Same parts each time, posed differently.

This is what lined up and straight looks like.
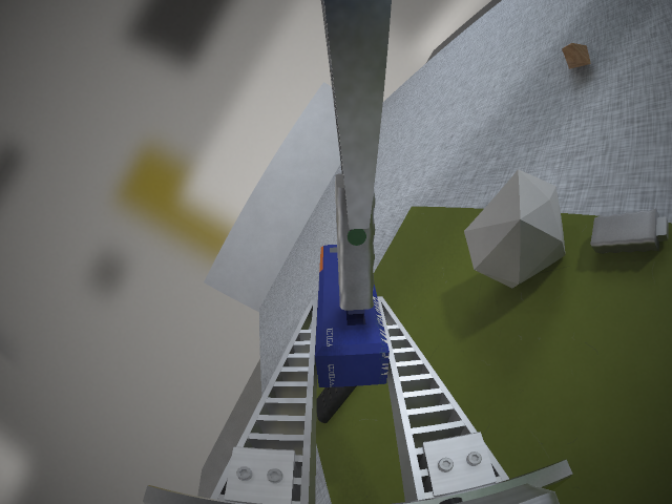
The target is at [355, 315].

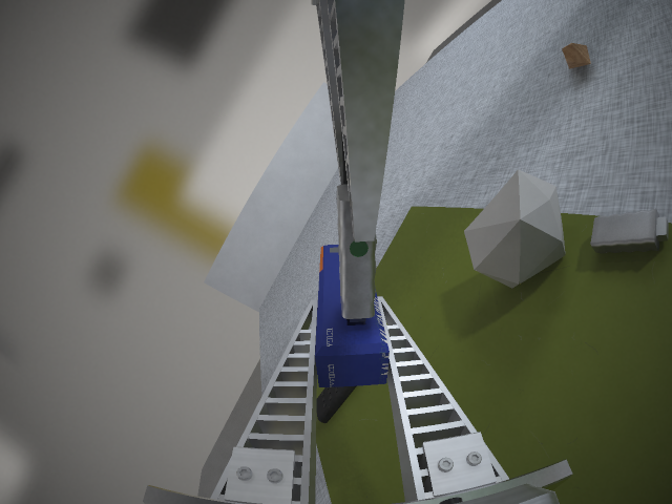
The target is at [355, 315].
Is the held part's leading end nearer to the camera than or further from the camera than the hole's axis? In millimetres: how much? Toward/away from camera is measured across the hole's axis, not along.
0.0 mm

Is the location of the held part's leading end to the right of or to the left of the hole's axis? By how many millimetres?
0.4 mm right

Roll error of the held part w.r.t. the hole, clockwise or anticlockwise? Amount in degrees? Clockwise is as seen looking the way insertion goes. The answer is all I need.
1 deg anticlockwise

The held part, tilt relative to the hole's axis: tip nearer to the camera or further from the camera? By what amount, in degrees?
0 deg

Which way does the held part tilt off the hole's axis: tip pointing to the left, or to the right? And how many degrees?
0 deg

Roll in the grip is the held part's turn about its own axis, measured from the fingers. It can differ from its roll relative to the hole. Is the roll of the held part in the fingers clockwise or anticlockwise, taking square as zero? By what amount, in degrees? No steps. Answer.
3 deg clockwise

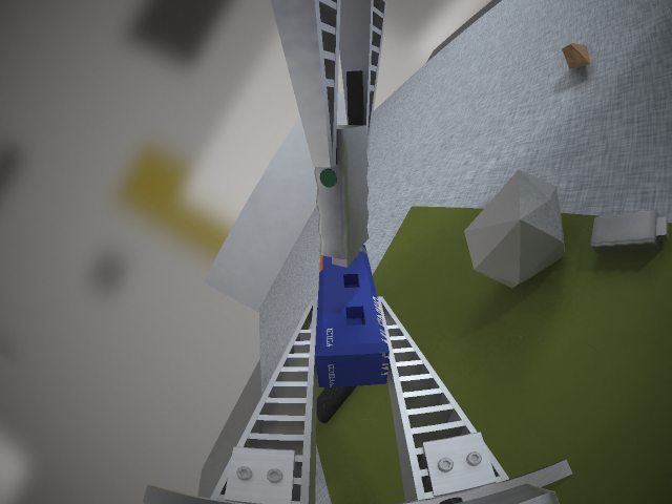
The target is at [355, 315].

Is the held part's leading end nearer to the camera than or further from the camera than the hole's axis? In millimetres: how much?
6.3 mm further

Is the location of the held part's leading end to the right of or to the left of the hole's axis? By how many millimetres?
3.0 mm left

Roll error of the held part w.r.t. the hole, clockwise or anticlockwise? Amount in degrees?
27 deg clockwise

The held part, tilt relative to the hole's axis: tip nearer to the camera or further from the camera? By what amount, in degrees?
0 deg

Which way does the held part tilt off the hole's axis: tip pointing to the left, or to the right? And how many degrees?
0 deg

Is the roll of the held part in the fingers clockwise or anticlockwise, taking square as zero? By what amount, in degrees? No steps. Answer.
0 deg

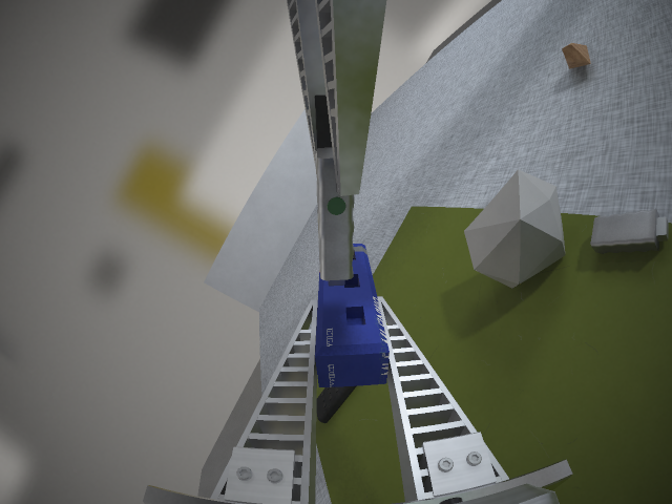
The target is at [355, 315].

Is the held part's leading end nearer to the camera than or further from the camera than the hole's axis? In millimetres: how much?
6.8 mm further

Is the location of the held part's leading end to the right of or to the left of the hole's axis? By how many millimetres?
6.7 mm left

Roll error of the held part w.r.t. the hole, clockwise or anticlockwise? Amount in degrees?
3 deg anticlockwise

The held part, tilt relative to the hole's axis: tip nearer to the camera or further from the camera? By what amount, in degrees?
2 deg further

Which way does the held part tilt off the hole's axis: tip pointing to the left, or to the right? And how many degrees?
2 deg left

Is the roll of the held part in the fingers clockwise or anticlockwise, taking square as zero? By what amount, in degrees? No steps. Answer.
12 deg clockwise

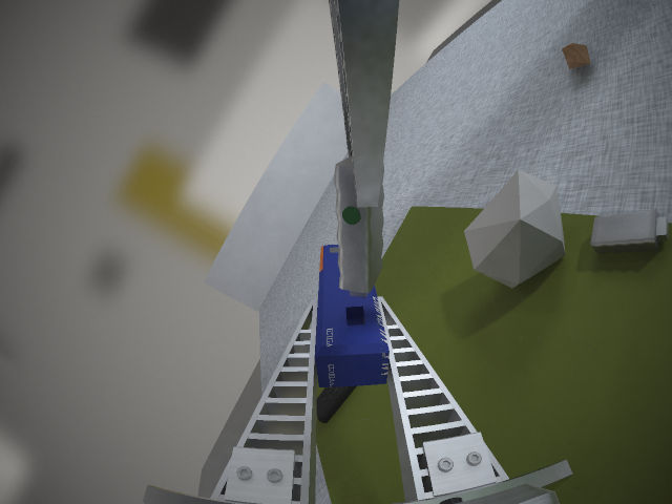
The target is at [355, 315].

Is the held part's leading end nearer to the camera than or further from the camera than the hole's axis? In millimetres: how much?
2.2 mm further

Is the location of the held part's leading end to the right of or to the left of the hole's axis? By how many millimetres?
2.4 mm right

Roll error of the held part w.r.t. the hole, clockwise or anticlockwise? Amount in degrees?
22 deg clockwise

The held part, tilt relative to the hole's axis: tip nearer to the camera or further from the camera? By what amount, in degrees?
0 deg

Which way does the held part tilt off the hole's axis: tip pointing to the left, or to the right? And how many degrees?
0 deg

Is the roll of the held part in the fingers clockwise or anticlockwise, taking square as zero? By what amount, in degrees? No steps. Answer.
22 deg clockwise
